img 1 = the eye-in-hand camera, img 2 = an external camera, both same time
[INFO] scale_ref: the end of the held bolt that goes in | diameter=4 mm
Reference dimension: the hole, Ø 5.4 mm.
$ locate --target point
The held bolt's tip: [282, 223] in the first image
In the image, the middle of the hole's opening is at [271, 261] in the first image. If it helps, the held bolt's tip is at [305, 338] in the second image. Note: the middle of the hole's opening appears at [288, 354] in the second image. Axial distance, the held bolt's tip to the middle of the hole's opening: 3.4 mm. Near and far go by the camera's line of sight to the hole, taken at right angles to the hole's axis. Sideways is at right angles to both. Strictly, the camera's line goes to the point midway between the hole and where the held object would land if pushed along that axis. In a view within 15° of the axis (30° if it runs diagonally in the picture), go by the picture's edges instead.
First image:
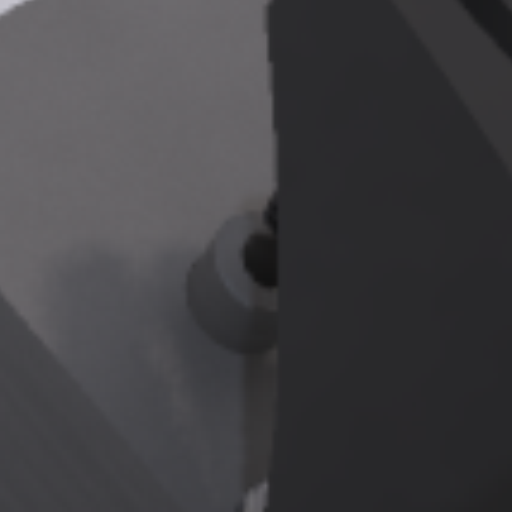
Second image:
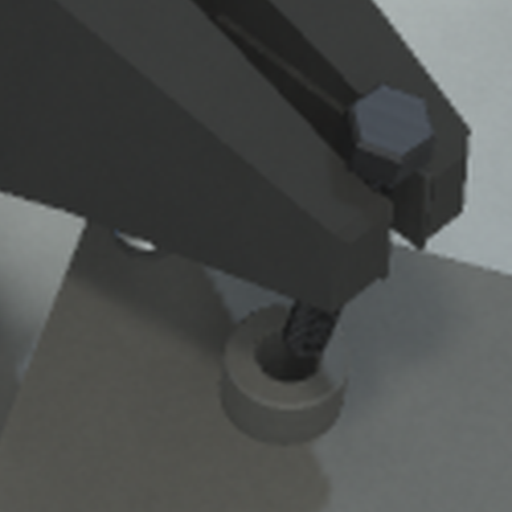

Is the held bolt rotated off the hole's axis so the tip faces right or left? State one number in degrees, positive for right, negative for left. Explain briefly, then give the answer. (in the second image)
Tip at [305, 338]
30 mm back along its center line: [388, 130]
If it were straight, that would be at [344, 107]
The difference has a component of 47.6 px right
At about 13.37 px/mm, that's 47.6 / 13.37 = 3.6 mm
Its back end leans asin(3.6 / 30) = 7° that way, so its tip points left
=> -7
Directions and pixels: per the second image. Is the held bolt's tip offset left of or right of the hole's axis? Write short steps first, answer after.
Tip at [305, 338], hole at [288, 354]
Gap along the axis ≈ 3.4 mm
Pushed straight in, it lands at [301, 361]
Its miss has a component of 14.2 px right
Scale that way ≈ 11.93 px/mm
Offset = 14.2 / 11.93 = 1.2 mm
=> Right
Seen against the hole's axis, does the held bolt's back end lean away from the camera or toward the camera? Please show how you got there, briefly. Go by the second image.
If it were straight, the held bolt would be seen about 35° from end-on
It's seen about 33° from end-on
Its back end leans 35 - 33 = 2° toward the camera, so its tip points away from the camera
=> Toward
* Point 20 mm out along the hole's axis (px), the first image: [393, 95]
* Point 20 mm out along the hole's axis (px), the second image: [311, 208]
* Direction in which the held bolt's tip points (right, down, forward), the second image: [-0.10, 0.38, 0.92]
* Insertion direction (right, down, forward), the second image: [0.01, 0.44, 0.90]
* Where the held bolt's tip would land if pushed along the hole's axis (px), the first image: [263, 248]
